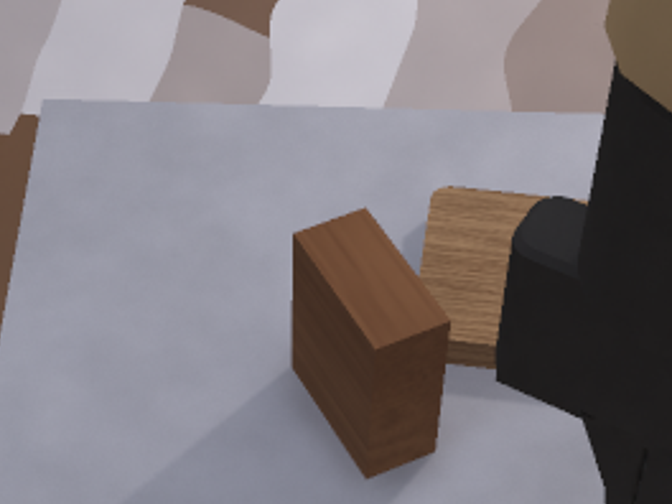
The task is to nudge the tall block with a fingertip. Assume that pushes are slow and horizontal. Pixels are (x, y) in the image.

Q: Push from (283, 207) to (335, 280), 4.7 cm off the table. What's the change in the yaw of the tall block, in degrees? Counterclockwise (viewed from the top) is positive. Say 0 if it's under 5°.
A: 0
